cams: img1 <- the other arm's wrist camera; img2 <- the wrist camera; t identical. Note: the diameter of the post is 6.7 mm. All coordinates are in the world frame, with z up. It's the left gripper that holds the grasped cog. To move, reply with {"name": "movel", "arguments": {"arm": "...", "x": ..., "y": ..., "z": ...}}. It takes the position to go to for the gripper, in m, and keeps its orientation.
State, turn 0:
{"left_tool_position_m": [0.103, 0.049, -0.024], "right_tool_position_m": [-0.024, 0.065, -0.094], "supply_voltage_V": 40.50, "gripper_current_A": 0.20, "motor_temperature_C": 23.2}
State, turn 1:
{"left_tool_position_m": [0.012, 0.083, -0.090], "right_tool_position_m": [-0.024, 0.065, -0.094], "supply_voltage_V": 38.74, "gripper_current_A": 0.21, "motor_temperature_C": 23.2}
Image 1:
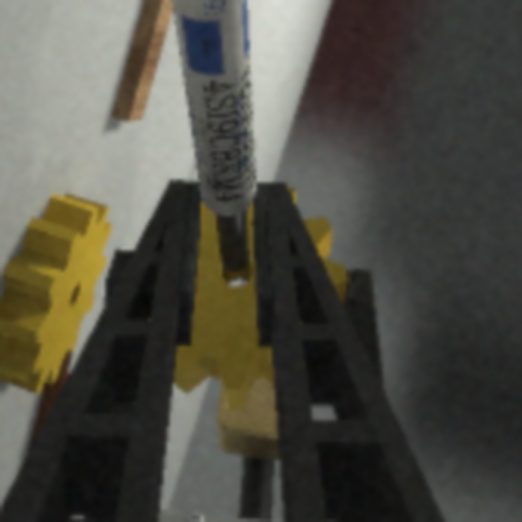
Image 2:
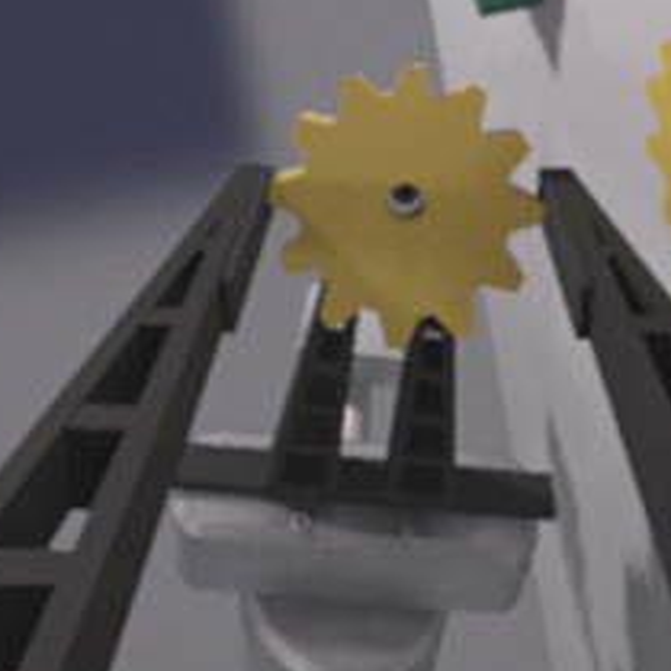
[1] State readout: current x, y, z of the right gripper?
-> [-0.024, 0.065, -0.094]
